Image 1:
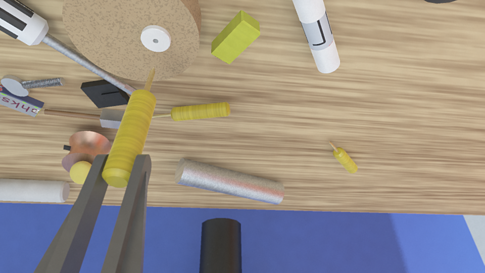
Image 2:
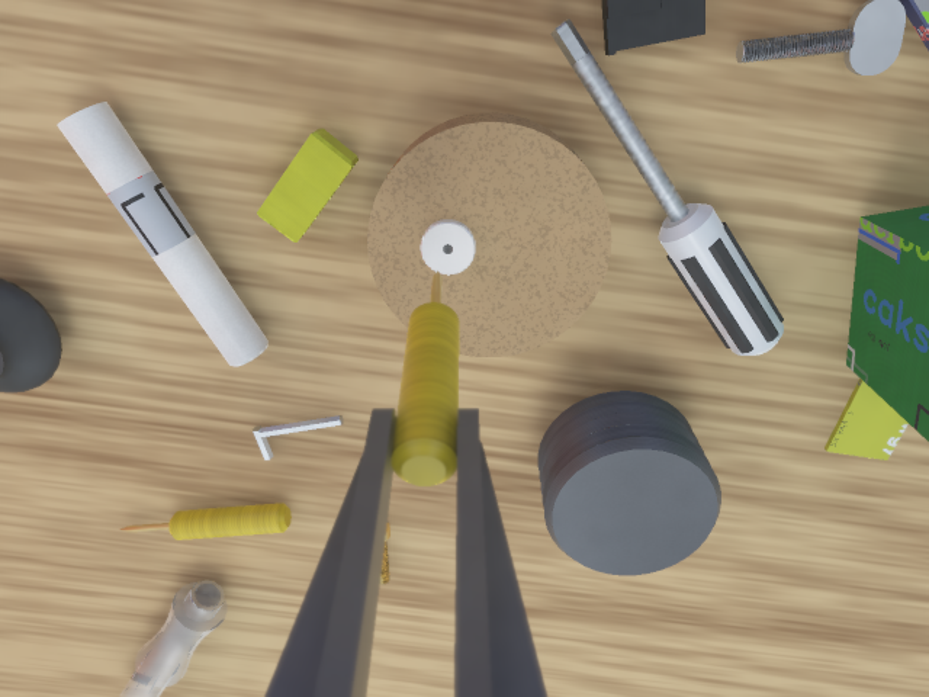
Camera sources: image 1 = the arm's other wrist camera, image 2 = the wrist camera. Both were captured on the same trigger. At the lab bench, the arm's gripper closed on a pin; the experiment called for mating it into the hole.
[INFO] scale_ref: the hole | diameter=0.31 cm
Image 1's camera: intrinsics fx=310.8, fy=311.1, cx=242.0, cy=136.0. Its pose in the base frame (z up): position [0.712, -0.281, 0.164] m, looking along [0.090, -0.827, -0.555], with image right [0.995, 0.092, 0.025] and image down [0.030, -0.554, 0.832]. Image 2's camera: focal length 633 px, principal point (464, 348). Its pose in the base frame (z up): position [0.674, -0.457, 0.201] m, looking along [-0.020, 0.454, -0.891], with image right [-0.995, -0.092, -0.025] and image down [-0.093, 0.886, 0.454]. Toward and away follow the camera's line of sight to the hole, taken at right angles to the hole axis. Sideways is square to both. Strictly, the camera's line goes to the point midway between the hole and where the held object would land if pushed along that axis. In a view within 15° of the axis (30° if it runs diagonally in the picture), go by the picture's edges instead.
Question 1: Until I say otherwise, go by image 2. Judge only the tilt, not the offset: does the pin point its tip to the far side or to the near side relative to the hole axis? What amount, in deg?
near side, 8°
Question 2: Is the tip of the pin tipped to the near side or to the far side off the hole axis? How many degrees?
near side, 8°
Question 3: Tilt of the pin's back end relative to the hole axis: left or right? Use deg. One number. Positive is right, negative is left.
3
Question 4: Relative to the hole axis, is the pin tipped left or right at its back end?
right
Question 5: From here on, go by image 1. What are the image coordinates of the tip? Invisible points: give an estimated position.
(153, 67)
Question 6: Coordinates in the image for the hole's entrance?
(155, 41)
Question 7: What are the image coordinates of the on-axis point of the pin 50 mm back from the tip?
(130, 139)
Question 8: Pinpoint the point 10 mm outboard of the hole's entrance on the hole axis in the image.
(153, 53)
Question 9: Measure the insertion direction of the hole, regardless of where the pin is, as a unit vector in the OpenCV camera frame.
[-0.02, -0.83, 0.55]
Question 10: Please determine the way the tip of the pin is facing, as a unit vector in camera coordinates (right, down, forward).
[0.00, -0.74, 0.67]
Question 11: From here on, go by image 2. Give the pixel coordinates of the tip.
(437, 271)
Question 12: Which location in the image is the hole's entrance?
(447, 249)
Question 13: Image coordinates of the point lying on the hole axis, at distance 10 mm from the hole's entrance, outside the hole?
(446, 260)
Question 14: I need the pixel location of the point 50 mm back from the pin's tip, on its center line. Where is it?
(429, 393)
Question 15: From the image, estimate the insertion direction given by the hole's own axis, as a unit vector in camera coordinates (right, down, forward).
[0.02, -0.45, 0.89]
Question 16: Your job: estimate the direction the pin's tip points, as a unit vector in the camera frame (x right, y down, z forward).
[0.00, -0.58, 0.81]
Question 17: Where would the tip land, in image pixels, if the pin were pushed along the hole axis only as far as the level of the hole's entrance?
(442, 247)
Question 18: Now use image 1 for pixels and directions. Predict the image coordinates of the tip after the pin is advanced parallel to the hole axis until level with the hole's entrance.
(158, 41)
